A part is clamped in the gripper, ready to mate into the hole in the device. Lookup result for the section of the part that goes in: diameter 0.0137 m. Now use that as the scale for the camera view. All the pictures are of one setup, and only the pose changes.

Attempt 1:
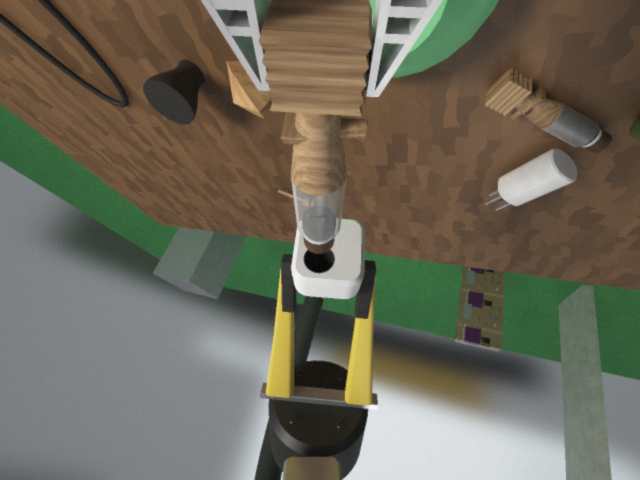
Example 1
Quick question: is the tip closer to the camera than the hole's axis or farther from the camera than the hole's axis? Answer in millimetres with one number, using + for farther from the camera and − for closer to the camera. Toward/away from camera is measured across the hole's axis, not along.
0.0
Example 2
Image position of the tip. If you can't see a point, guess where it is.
[319, 240]
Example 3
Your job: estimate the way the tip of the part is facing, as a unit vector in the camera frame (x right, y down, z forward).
[0.00, 0.47, 0.88]

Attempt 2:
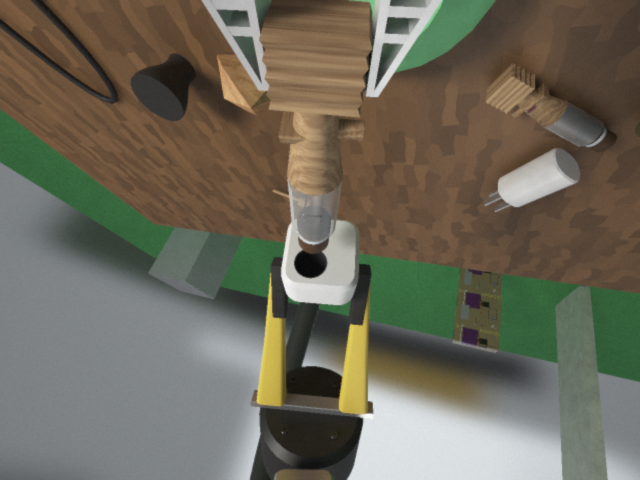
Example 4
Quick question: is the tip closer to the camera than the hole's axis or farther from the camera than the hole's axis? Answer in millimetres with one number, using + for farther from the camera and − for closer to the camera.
5.4
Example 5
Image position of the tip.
[313, 240]
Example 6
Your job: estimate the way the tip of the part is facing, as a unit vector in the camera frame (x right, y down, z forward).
[-0.03, 0.47, 0.88]

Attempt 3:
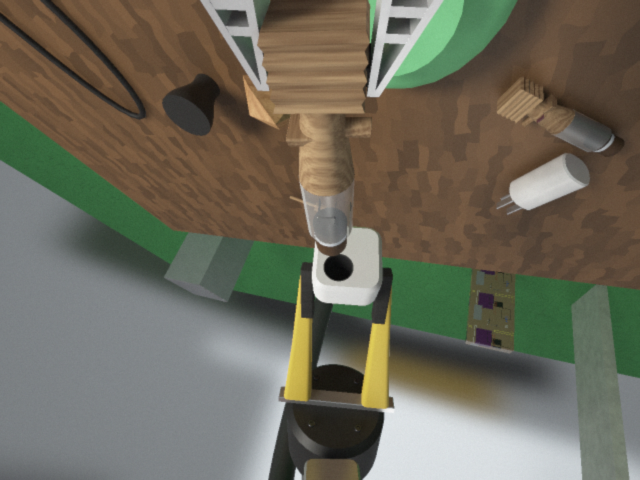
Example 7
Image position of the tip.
[331, 243]
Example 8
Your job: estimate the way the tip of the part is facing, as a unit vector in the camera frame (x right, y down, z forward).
[0.07, 0.49, 0.87]

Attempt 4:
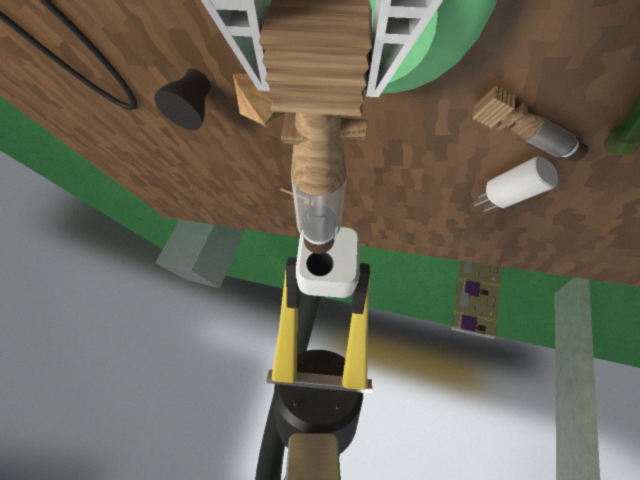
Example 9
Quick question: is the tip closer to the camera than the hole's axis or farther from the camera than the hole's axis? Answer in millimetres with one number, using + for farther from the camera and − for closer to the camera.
-5.3
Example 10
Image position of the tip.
[319, 240]
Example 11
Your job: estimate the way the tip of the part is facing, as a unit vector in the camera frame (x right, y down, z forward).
[0.00, 0.47, 0.88]

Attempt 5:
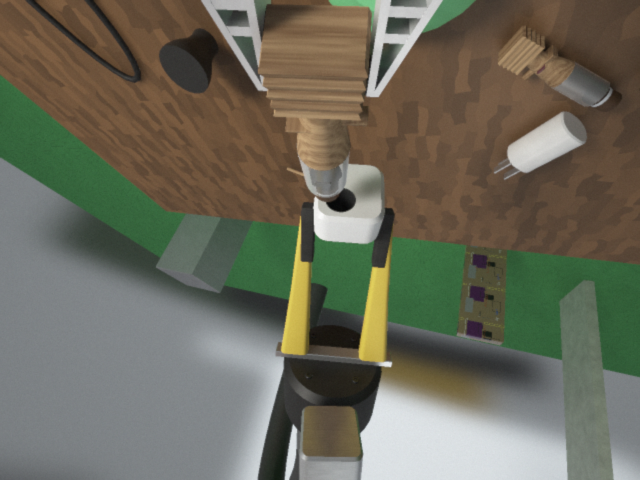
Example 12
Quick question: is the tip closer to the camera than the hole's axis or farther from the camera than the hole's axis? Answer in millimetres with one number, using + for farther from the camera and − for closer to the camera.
-3.2
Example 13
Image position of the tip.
[326, 188]
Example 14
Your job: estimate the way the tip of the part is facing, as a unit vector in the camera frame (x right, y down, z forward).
[0.05, 0.14, 0.99]
